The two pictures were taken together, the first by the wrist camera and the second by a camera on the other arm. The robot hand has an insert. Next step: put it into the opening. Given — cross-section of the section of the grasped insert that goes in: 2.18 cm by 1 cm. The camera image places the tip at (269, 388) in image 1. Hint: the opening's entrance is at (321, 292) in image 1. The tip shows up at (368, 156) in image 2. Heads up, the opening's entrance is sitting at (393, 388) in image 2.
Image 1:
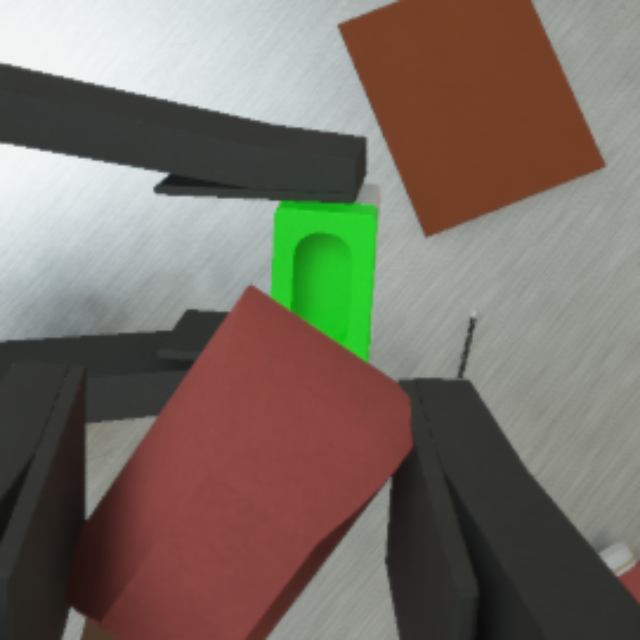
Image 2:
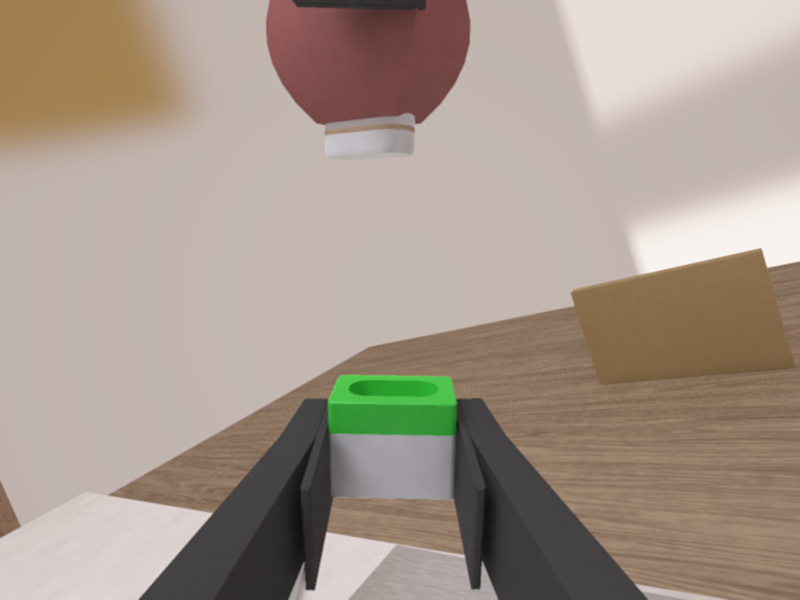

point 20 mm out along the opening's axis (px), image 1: (310, 332)
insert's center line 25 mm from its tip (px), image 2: (367, 36)
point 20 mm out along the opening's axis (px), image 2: (393, 310)
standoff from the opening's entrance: 56.0 mm
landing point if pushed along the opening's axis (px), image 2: (370, 391)
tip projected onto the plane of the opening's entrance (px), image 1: (310, 262)
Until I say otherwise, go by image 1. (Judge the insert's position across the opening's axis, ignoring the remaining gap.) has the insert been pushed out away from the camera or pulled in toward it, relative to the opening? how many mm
pulled in toward the camera, 5.0 mm
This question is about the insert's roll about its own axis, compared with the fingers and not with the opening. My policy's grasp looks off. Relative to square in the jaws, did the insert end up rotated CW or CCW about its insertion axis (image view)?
CW
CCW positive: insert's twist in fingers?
-31°
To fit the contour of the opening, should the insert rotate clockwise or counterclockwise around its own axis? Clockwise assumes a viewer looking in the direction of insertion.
counterclockwise
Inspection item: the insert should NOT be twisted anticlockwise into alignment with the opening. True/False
False
